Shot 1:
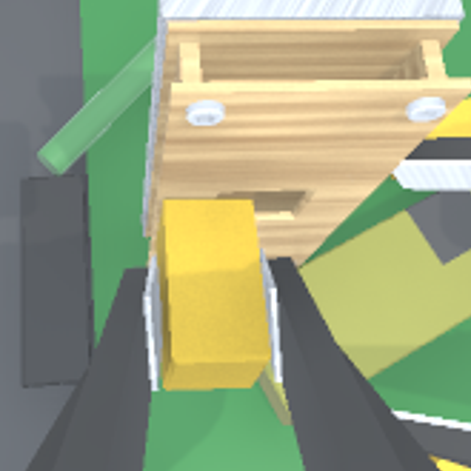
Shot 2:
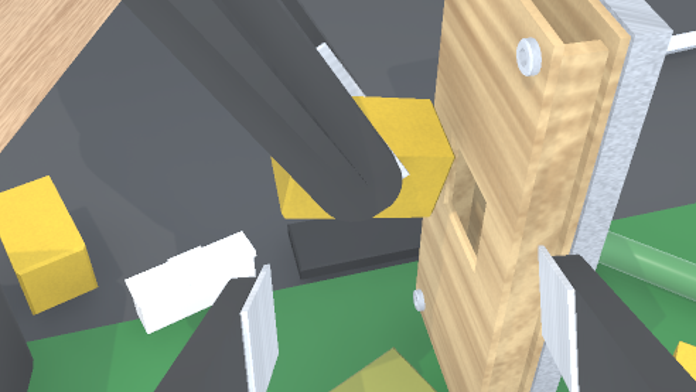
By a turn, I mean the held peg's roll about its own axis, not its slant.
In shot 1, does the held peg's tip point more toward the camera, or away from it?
away
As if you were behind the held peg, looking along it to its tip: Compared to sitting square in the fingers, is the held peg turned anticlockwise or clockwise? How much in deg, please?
clockwise, 10°
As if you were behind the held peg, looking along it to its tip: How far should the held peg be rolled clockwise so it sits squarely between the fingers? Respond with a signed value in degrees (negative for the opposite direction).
-10
